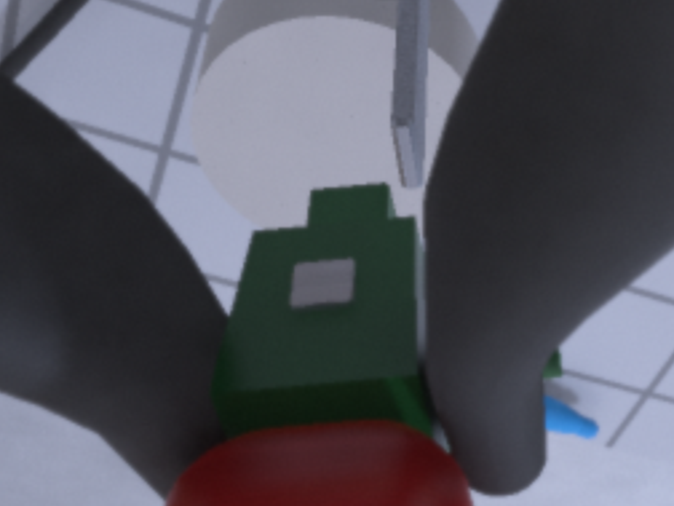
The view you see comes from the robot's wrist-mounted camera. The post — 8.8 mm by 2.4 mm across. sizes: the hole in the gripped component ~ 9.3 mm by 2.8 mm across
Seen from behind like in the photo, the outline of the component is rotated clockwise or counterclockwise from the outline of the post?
counterclockwise
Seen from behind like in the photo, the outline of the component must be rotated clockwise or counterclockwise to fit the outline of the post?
clockwise
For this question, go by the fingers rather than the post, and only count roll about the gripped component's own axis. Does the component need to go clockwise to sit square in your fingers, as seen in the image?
Yes
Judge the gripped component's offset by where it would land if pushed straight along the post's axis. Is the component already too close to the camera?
Yes
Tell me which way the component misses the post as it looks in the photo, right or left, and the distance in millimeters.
Left, 3.5 millimeters
